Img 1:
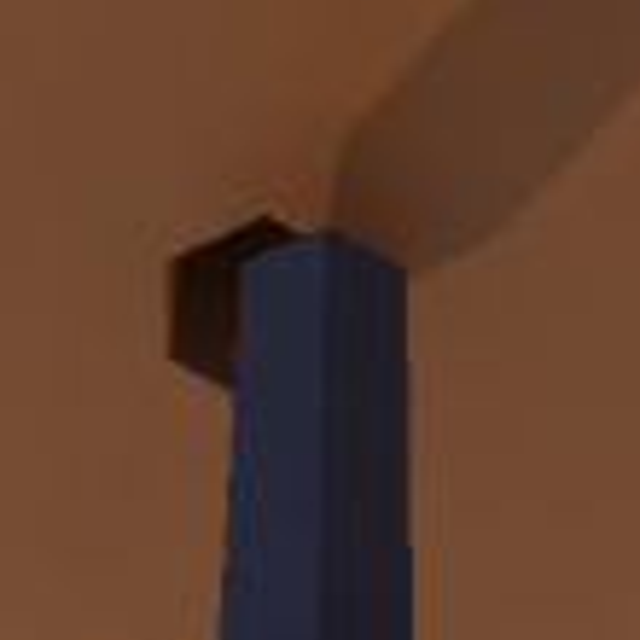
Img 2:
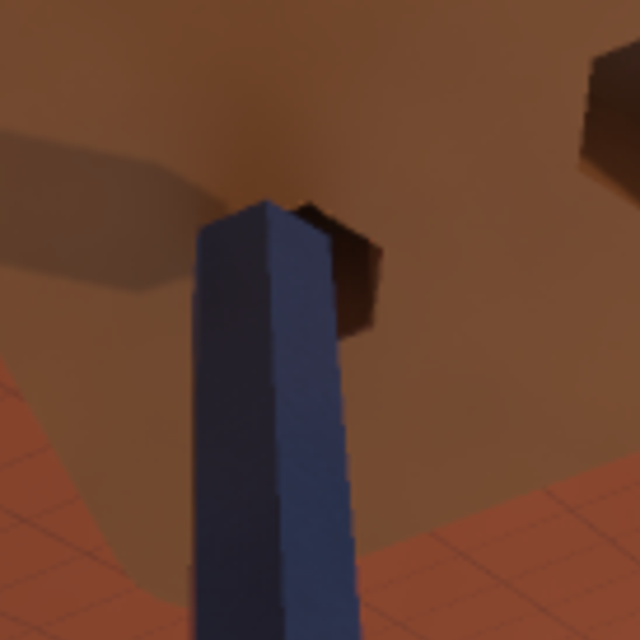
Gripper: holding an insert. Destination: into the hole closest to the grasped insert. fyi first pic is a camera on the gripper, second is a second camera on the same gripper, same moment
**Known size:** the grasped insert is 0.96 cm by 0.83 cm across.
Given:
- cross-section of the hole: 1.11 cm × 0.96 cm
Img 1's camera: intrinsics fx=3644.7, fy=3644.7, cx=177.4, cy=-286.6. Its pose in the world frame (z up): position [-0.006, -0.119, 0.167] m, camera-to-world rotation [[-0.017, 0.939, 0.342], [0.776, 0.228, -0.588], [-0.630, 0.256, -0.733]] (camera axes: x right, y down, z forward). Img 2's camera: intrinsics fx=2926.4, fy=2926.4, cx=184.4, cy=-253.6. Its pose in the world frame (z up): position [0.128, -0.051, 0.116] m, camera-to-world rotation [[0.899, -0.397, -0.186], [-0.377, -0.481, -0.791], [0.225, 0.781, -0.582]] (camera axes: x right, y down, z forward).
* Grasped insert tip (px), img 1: (323, 307)
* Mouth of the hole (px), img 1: (264, 312)
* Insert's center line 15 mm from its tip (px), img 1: (319, 477)
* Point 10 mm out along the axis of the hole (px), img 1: (260, 414)
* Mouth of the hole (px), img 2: (300, 281)
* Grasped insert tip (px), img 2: (260, 266)
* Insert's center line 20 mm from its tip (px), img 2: (266, 441)
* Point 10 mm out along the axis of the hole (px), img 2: (299, 365)
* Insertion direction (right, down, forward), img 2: [0.04, -0.34, 0.94]
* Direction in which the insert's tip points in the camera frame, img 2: [0.01, -0.33, 0.94]
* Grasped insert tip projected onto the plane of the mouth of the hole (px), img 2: (261, 252)
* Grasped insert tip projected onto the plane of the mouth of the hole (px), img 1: (323, 290)
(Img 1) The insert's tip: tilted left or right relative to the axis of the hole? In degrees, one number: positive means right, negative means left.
0
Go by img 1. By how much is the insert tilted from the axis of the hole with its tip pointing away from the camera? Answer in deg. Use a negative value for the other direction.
-2
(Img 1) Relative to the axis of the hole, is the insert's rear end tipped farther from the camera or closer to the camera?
Farther
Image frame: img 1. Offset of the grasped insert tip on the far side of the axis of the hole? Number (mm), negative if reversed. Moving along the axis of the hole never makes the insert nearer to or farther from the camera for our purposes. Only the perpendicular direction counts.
-1.4
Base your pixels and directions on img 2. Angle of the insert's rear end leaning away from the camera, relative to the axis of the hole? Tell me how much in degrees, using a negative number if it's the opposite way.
-1
